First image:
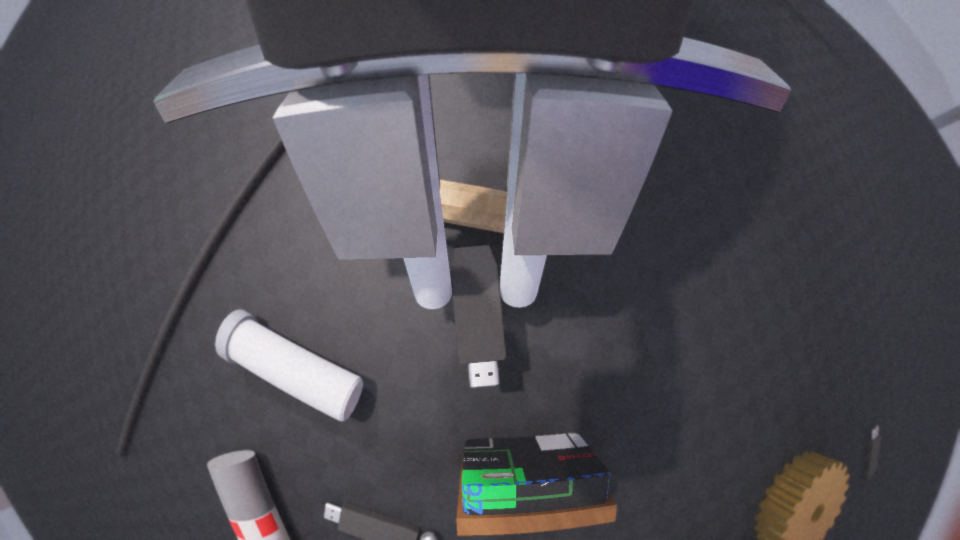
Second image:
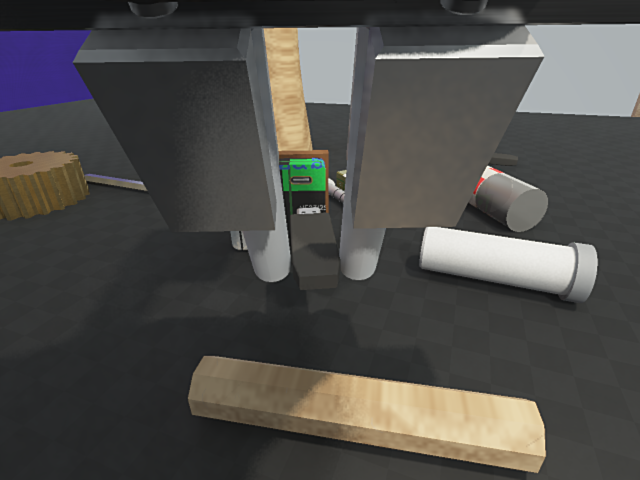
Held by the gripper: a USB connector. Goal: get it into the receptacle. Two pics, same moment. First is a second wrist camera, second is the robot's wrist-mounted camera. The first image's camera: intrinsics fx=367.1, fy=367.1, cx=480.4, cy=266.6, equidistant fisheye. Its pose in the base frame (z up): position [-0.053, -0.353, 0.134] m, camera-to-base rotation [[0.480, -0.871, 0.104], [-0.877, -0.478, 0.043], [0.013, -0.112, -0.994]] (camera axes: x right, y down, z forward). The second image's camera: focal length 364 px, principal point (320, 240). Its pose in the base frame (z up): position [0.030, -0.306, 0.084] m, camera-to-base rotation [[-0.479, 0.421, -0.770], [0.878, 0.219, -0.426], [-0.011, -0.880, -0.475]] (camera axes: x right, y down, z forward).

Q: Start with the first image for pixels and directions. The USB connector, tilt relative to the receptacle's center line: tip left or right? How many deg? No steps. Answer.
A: Right, 4°
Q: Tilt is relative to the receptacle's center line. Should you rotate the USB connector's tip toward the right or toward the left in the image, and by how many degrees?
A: Toward the left, 4°
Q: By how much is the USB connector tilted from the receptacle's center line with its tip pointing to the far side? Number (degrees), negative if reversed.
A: -5
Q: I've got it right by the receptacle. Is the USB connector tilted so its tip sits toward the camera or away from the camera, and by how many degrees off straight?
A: Tip toward the camera, 5°
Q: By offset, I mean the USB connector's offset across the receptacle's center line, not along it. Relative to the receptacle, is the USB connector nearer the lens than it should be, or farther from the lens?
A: Farther
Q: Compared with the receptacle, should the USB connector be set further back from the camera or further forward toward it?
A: Further forward
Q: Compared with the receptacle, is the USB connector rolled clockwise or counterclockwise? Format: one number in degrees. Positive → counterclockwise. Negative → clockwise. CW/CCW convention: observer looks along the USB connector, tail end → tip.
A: 0
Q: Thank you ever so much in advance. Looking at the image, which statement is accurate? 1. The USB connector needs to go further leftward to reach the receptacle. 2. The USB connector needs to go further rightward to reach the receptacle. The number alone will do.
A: 2
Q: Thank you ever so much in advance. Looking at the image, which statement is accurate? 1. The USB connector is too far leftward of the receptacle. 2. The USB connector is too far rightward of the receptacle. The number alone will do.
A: 1
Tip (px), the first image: (484, 385)
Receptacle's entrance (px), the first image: (497, 475)
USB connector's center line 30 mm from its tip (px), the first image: (475, 280)
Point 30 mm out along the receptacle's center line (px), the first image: (496, 377)
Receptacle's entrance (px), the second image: (301, 180)
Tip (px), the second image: (308, 210)
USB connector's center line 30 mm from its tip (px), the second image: (315, 261)
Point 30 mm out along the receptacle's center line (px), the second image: (299, 209)
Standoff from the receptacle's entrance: 27.4 mm
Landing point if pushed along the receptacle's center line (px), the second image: (308, 184)
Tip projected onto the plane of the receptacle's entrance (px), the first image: (486, 473)
